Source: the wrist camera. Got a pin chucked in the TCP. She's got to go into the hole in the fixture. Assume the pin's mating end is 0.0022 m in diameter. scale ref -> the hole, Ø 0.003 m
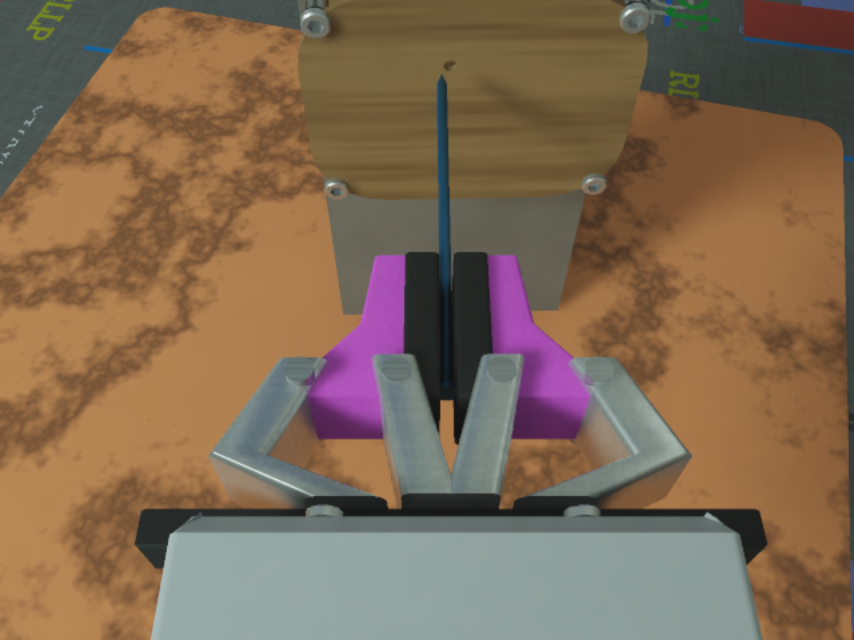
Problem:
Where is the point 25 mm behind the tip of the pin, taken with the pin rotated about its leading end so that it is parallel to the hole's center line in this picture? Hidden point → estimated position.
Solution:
(446, 155)
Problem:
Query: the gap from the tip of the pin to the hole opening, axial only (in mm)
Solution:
5.5
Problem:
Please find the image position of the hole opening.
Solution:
(450, 66)
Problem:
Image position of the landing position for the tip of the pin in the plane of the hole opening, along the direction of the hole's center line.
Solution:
(440, 58)
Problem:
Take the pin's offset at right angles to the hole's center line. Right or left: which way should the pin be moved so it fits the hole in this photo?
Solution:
right
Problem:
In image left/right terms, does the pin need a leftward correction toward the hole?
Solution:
No
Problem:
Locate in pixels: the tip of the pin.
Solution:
(441, 74)
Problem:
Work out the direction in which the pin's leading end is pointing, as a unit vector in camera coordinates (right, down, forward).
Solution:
[0.00, -0.83, 0.56]
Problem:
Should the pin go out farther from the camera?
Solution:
Yes
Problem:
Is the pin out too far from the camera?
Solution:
No
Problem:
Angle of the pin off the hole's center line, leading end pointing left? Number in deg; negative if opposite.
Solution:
-1
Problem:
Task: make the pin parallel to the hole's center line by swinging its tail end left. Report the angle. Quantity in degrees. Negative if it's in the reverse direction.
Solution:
-1
